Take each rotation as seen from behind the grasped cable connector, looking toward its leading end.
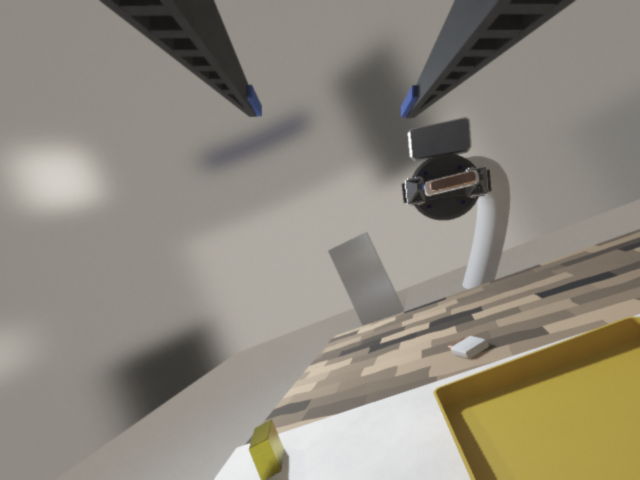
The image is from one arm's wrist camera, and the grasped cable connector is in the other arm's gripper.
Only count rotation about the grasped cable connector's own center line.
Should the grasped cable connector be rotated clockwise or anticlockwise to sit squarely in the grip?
anticlockwise
